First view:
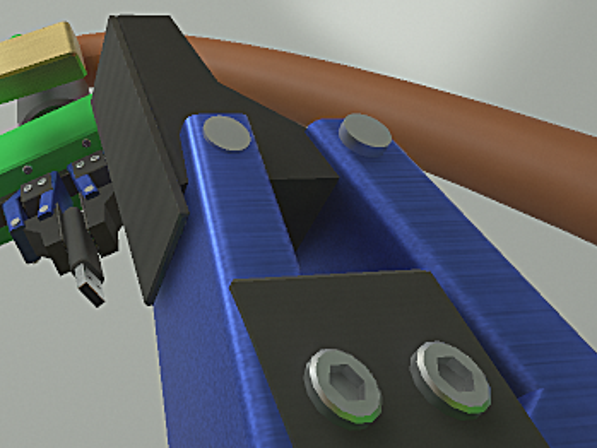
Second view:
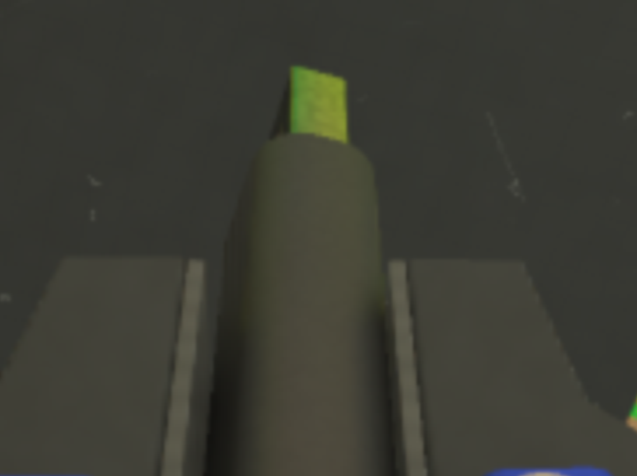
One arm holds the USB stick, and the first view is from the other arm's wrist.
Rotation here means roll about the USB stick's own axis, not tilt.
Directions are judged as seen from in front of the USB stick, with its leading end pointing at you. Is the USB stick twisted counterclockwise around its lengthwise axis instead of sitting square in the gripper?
yes
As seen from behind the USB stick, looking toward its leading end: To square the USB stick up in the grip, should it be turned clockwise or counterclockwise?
counterclockwise
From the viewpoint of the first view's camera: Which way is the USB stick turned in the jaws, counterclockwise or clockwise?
counterclockwise
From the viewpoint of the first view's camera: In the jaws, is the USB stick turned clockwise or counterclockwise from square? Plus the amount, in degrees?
counterclockwise, 15.5 degrees
